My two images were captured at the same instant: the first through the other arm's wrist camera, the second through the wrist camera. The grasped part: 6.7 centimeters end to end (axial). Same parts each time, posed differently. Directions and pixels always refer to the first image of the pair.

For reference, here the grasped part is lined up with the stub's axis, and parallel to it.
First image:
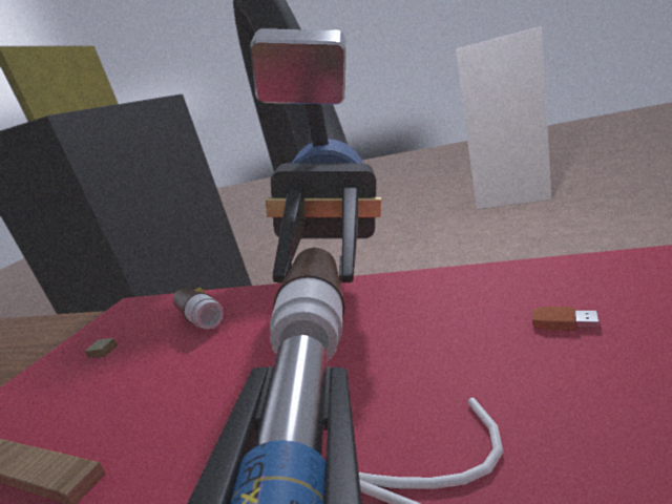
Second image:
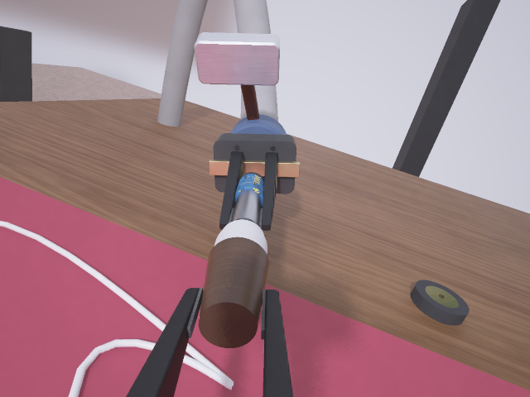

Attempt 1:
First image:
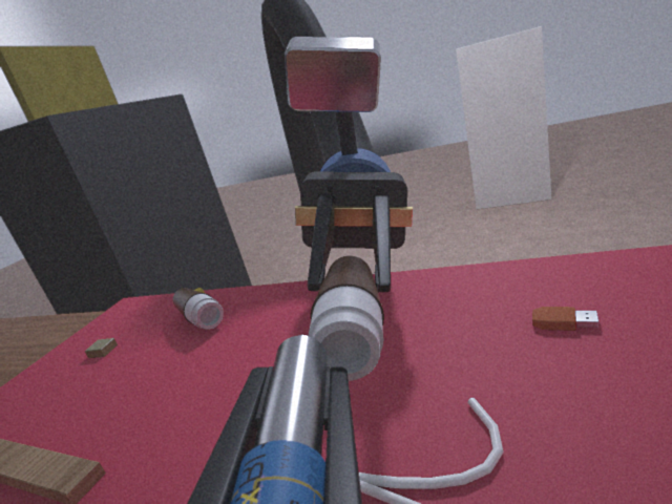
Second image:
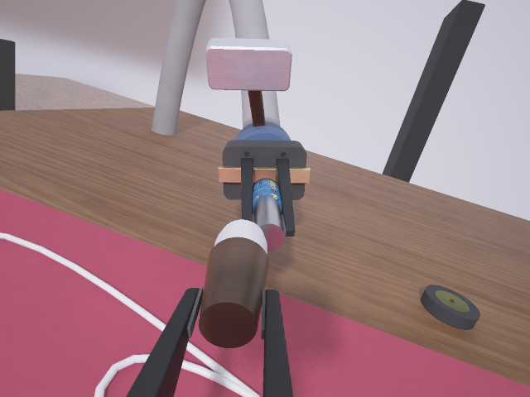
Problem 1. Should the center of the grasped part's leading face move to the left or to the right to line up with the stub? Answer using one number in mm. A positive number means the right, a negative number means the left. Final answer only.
-15

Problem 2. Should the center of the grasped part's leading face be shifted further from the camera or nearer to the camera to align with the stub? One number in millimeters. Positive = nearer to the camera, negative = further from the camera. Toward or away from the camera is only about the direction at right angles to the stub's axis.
-1

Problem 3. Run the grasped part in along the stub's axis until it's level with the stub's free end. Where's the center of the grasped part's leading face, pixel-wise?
(344, 356)

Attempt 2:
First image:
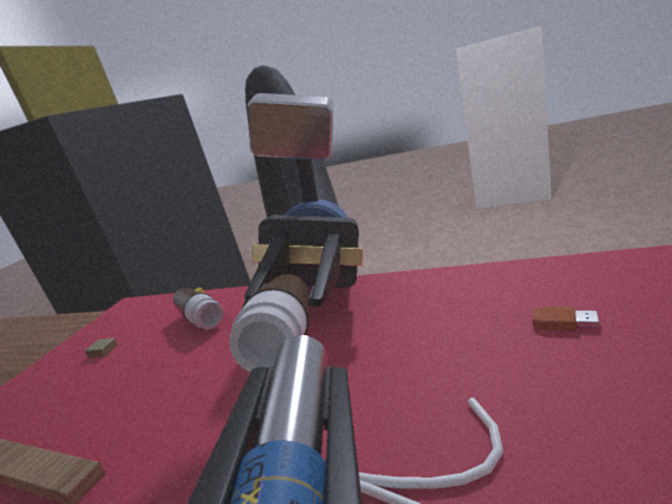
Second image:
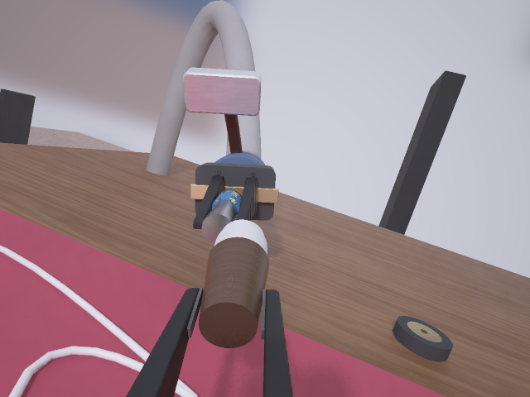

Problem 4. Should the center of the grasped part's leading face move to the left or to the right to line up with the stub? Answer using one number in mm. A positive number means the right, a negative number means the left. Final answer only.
15

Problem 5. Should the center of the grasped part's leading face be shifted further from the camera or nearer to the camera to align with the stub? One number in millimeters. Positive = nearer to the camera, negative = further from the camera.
6

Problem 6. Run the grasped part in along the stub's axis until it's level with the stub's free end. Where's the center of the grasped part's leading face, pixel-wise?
(256, 363)
